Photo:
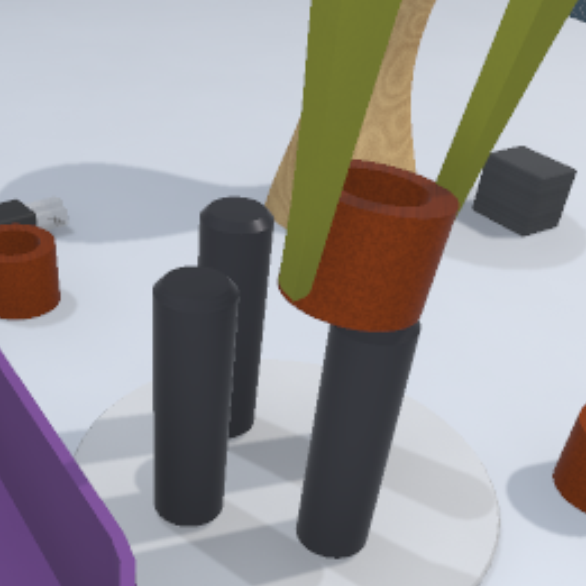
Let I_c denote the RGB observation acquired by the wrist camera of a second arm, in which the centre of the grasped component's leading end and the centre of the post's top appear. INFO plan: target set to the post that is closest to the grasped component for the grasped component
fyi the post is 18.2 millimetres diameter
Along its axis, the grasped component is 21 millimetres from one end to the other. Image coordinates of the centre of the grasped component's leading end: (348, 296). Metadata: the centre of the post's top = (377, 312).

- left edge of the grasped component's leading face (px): (277, 279)
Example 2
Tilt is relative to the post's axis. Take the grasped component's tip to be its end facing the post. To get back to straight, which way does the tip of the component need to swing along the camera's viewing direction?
Away from the camera
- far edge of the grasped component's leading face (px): (354, 269)
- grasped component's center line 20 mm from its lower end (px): (377, 194)
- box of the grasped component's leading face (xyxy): [276, 264, 420, 332]
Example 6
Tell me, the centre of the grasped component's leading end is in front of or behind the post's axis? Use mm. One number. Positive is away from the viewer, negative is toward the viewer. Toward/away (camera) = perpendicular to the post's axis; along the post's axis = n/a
-2
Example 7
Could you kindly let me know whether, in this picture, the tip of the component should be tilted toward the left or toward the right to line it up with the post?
The tip should be tilted toward the right.
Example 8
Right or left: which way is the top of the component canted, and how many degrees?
Right, 5 degrees
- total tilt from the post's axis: 7°
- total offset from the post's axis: 6 mm
